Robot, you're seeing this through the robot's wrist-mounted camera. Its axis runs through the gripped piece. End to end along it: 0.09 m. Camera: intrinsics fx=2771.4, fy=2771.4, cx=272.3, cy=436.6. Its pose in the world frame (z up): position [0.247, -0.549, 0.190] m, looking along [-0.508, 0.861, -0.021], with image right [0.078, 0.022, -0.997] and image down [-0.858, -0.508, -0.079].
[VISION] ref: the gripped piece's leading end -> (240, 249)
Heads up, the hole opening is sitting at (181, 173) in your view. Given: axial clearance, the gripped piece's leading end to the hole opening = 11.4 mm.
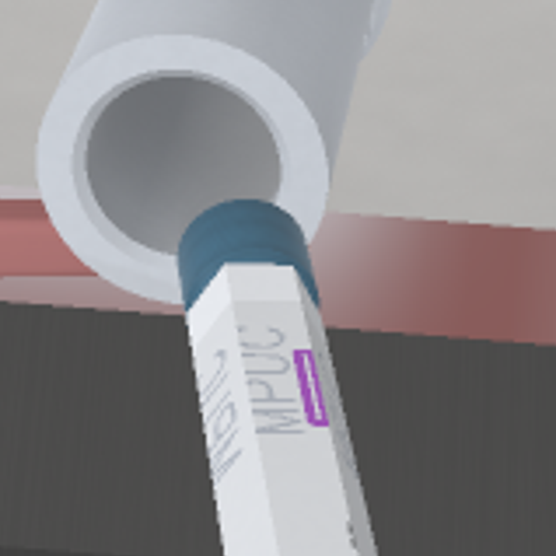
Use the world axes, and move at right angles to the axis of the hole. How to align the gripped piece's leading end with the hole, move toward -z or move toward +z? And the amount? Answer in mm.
+z, 5.9 mm

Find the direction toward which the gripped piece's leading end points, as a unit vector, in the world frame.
[0.05, 0.99, 0.14]

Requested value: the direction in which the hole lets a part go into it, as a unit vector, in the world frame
[0.00, 1.00, -0.10]

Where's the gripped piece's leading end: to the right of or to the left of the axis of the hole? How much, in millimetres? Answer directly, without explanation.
Right, 5.8 mm

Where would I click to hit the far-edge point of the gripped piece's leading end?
(226, 291)

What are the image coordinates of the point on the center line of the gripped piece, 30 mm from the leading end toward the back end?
(288, 493)

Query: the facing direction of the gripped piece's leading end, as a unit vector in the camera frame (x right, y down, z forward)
[-0.11, -0.56, 0.82]

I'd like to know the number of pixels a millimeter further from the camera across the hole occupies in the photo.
12.1

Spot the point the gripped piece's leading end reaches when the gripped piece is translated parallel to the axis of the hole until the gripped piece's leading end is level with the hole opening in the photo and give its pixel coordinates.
(260, 181)

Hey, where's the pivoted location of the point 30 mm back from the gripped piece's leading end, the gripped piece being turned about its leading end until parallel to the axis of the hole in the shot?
(178, 463)
